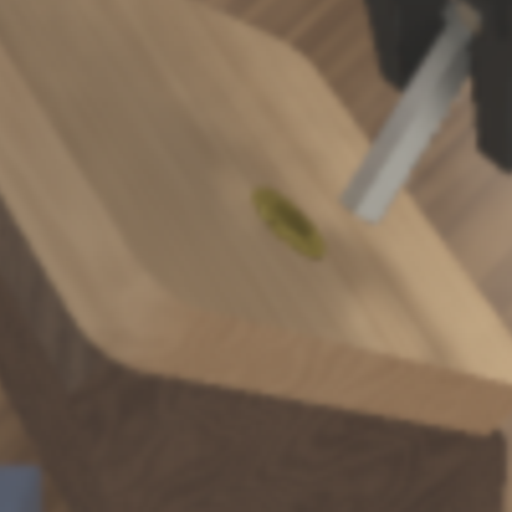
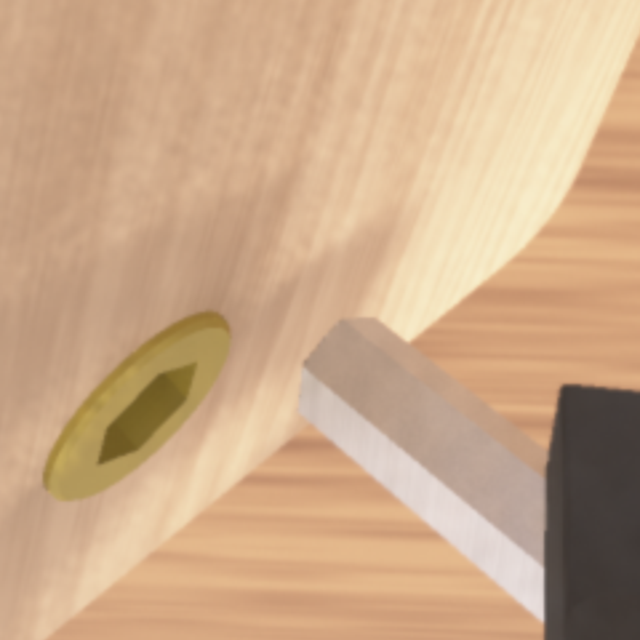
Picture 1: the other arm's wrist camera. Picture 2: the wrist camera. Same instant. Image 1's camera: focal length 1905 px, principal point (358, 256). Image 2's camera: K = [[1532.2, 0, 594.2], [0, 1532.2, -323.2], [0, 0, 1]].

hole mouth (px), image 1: (291, 219)
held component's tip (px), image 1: (358, 212)
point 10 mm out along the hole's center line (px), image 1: (338, 172)
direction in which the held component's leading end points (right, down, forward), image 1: [-0.52, 0.83, 0.21]
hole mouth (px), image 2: (148, 412)
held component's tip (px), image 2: (332, 359)
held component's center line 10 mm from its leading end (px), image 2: (437, 445)
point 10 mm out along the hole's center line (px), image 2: (249, 529)
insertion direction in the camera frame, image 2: [-0.74, -0.52, 0.42]
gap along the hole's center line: 5 mm
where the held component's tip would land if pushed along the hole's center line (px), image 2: (287, 312)
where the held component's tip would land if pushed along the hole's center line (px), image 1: (336, 234)
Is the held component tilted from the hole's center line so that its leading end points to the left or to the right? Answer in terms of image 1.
right
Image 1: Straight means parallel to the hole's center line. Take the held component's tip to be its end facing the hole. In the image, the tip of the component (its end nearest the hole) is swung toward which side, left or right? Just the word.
right
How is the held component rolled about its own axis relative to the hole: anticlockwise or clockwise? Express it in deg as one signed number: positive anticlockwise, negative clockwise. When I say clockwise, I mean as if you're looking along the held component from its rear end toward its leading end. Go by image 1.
-2
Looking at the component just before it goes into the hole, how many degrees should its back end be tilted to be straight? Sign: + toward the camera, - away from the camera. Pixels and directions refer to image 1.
+6°
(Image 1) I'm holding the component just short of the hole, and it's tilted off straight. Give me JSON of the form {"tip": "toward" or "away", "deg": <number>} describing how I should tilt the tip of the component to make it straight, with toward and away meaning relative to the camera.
{"tip": "away", "deg": 6}
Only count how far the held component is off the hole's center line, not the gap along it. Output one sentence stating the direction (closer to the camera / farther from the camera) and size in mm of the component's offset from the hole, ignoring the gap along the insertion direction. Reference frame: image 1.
The component is 10 mm farther from the camera.
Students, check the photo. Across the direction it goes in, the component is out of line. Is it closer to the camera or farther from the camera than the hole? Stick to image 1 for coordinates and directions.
Farther
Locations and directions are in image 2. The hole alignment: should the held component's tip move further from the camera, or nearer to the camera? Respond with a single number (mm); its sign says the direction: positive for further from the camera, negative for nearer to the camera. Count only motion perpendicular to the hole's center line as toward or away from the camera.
-6
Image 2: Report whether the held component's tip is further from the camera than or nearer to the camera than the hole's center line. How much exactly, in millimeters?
further, 6 mm
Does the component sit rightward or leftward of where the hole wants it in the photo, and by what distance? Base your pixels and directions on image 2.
Rightward, 10 mm
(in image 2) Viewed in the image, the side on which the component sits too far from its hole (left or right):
Right
